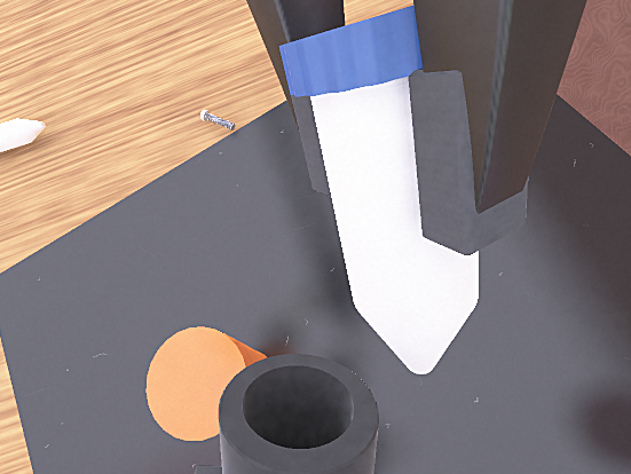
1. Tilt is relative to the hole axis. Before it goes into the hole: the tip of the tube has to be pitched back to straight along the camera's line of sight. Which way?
Toward the lens
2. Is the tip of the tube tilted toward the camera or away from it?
away
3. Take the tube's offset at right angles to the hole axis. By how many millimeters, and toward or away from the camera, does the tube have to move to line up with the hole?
11 mm toward the camera.
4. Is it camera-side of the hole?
No.
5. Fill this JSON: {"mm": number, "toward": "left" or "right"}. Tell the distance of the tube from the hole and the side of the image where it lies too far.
{"mm": 25, "toward": "right"}
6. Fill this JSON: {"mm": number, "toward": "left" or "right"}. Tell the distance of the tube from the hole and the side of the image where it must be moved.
{"mm": 25, "toward": "left"}
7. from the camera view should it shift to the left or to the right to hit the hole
to the left
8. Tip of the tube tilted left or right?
Right
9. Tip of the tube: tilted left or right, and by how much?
Right by 12°
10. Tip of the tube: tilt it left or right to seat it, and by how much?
Left by 12°
